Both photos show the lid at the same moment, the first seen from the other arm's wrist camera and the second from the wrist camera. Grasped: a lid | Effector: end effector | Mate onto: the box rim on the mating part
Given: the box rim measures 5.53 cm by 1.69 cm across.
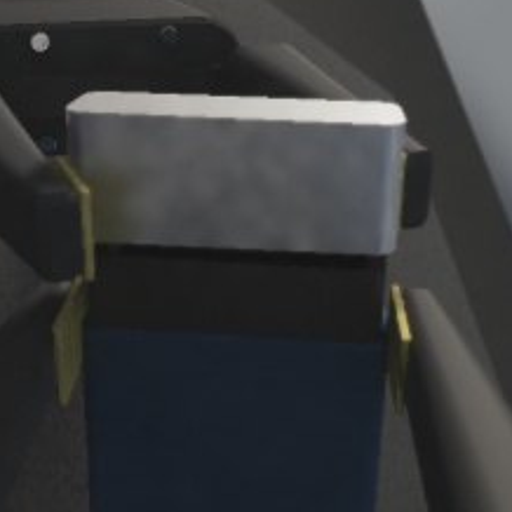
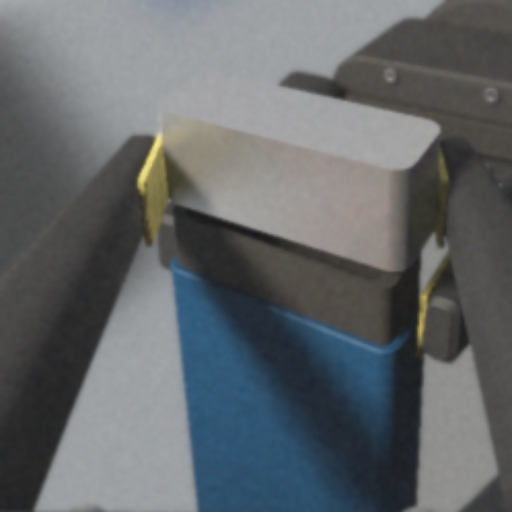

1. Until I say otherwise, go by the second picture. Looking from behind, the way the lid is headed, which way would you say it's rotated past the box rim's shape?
Counterclockwise.
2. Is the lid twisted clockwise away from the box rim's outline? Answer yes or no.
No
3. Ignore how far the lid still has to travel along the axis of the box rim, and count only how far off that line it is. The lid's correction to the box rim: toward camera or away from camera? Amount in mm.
Toward camera, 1 mm.
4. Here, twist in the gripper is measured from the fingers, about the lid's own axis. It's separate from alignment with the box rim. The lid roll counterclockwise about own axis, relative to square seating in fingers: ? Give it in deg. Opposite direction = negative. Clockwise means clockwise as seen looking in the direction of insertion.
-27
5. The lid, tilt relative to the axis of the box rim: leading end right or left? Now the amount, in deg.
right, 1 degree
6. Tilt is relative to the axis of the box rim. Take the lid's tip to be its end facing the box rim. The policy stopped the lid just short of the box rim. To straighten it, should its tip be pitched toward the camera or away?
Its tip should be pitched toward the camera.
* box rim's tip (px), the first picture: [238, 246]
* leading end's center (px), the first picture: [235, 231]
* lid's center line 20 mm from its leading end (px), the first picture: [237, 125]
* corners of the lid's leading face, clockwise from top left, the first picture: [92, 209], [389, 222], [397, 257], [65, 242]
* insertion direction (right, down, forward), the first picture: [-0.03, 0.94, 0.35]
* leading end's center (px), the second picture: [298, 210]
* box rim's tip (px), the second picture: [292, 227]
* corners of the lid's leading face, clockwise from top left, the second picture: [161, 200], [214, 156], [442, 220], [405, 277]
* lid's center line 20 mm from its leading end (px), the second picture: [294, 129]
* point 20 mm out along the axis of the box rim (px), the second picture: [289, 146]
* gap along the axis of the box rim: 4 mm
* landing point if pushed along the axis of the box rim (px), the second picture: [298, 223]
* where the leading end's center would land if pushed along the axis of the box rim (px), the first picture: [235, 249]
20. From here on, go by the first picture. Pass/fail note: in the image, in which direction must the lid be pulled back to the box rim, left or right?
Right
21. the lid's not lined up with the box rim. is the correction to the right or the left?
to the right
